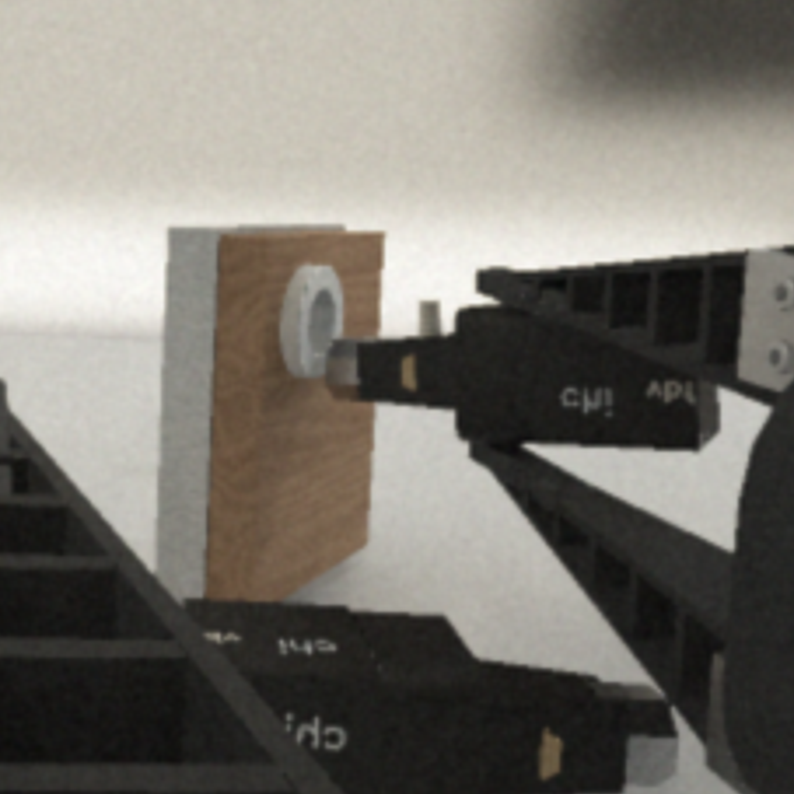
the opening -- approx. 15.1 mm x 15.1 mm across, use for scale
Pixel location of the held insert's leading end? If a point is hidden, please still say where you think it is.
(337, 368)

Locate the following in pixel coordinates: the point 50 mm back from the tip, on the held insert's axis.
(571, 371)

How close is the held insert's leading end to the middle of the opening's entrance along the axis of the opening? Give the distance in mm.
2.8 mm

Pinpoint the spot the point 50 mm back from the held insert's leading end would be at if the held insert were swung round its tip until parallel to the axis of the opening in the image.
(570, 394)

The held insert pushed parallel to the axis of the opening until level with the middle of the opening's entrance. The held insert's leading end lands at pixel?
(325, 367)

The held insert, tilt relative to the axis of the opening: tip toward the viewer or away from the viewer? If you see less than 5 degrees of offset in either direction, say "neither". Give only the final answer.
neither

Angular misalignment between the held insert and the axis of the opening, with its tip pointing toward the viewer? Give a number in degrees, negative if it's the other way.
-1

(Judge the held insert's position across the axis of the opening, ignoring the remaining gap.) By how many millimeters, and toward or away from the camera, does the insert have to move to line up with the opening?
4.8 mm toward the camera.

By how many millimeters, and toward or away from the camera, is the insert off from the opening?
4.8 mm away from the camera.

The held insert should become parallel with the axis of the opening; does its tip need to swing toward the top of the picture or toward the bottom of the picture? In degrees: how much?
up, 6 degrees

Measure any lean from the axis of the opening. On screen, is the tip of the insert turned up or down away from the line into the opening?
down

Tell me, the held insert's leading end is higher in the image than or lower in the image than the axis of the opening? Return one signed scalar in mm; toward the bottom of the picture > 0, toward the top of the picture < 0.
10.2
